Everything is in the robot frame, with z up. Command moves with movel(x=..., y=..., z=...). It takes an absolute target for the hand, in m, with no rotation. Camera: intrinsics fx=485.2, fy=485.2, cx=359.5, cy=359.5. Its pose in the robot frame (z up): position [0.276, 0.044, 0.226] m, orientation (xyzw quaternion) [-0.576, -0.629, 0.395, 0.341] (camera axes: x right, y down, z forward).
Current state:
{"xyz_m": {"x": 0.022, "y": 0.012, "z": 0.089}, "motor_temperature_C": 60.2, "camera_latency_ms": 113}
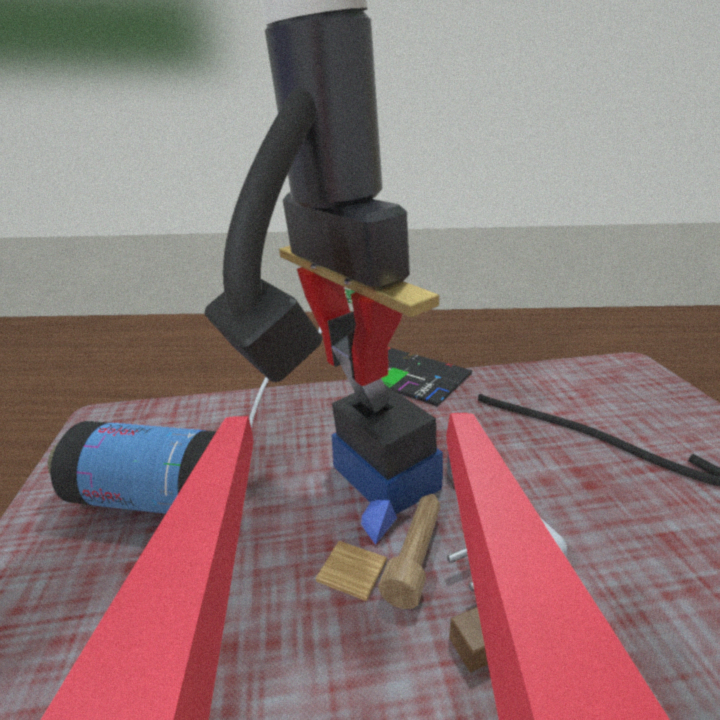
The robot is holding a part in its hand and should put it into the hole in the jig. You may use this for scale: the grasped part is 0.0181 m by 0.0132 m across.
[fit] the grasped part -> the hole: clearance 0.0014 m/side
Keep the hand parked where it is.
movel(x=0.022, y=0.012, z=0.089)
